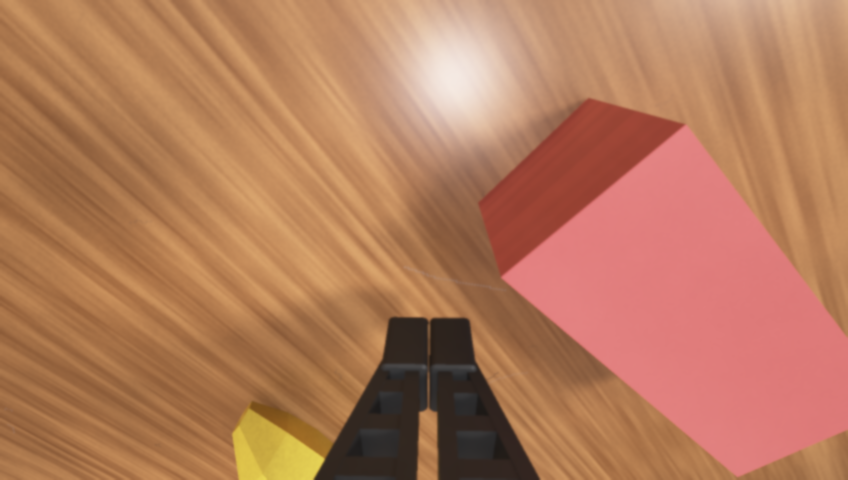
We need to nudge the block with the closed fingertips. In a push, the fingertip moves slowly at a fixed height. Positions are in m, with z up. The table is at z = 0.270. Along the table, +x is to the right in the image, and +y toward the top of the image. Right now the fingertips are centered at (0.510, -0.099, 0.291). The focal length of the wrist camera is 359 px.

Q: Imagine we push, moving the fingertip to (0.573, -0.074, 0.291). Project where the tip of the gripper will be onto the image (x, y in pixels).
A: (733, 251)

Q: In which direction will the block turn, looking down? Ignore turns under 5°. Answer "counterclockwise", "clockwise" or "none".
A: clockwise

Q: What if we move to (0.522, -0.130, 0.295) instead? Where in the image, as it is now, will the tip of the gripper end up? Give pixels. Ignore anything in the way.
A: (474, 434)

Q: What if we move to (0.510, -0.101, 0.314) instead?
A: (428, 424)

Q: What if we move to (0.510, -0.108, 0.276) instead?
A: (429, 324)
